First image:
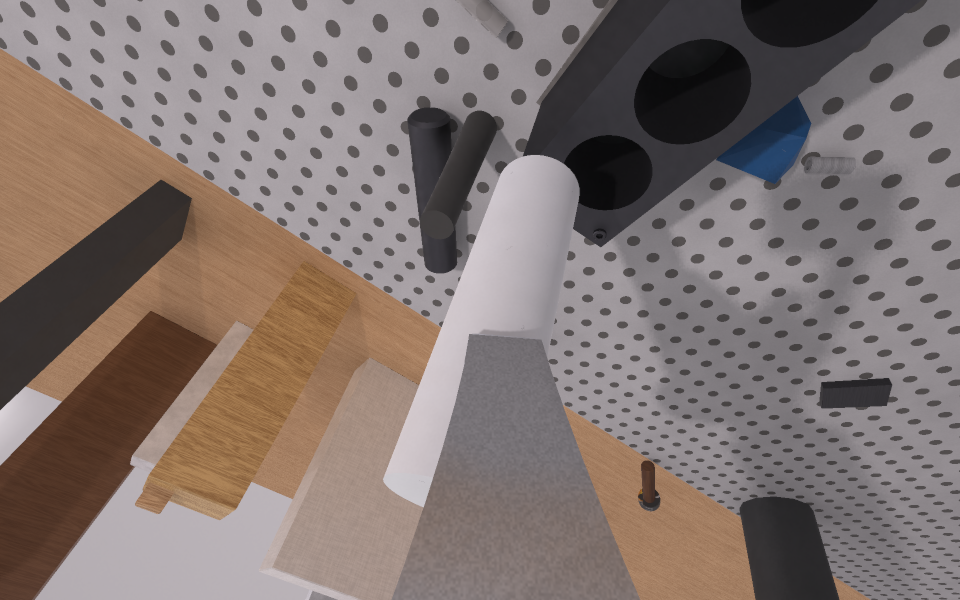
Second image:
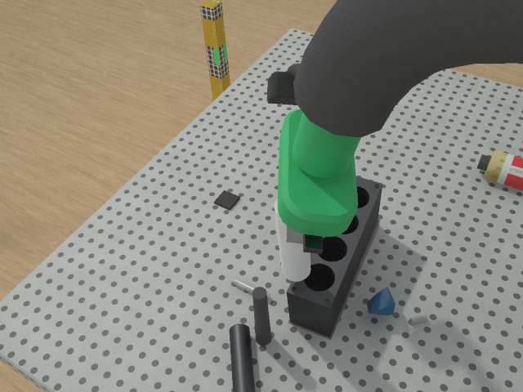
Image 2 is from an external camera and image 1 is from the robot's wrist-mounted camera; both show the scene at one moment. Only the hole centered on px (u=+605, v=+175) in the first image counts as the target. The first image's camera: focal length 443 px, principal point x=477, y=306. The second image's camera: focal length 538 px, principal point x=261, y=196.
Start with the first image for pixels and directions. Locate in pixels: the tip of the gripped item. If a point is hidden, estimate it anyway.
x=538, y=189

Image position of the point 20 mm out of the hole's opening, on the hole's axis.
x=600, y=210

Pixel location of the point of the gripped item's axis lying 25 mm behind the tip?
x=524, y=238

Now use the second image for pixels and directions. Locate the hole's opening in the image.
x=319, y=277

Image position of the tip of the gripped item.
x=296, y=269

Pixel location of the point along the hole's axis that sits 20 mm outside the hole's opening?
x=318, y=267

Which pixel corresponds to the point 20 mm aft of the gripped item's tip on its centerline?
x=295, y=258

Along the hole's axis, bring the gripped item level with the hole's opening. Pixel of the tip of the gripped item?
x=297, y=277

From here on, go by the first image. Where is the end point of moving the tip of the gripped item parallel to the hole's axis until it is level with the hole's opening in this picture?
x=546, y=161

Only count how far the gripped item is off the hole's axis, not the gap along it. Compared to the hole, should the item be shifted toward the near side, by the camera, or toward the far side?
Toward the far side, 1.8 mm.

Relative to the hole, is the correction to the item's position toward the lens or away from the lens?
Away from the lens

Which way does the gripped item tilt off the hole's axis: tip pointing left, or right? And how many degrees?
0.0 degrees
